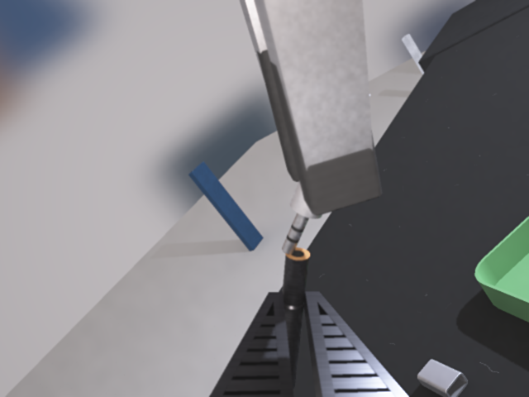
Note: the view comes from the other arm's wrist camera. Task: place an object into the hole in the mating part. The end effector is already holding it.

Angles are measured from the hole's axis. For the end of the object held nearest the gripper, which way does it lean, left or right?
right

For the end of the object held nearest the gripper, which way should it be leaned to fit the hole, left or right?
left

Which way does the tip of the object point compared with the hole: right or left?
Left

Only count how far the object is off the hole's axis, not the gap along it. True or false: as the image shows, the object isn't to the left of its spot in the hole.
False

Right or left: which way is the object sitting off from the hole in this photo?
left
